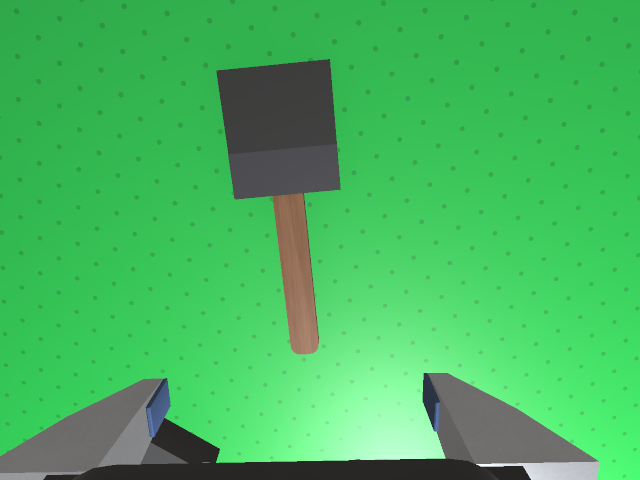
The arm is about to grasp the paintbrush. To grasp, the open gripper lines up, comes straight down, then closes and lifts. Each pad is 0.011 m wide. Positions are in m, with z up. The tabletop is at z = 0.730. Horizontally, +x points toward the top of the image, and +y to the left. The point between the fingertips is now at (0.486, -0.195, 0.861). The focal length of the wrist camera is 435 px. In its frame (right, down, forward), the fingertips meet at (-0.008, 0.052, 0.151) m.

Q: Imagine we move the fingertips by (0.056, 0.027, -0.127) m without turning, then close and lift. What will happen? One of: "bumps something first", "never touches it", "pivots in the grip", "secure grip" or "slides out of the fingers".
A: bumps something first

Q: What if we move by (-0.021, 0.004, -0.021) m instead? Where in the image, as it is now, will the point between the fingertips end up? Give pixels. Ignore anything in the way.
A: (290, 404)

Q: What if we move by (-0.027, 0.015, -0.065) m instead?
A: (272, 361)
